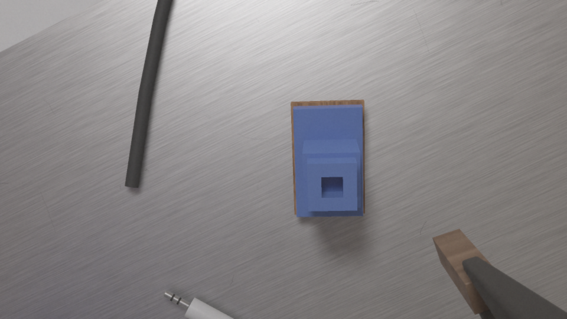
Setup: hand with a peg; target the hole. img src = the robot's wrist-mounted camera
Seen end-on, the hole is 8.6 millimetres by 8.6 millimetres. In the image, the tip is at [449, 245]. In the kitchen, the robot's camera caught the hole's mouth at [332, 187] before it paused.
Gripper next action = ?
Swing the peg's tail end 2.4° to the left and 2.7° away from the viewer, pivoting on its tip. Roll it 18.1° clockwise, as seen from its tail end. Move the peg 31 mm to the left and 12 mm toward the viewer. Then push it straight in.
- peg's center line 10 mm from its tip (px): [458, 256]
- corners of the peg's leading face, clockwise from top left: [432, 237], [459, 228], [467, 253], [440, 262]
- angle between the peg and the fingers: 0.0°
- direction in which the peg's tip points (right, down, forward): [0.03, -0.17, 0.98]
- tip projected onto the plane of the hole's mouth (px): [417, 189]
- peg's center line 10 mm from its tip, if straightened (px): [457, 258]
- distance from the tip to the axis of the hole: 34 mm
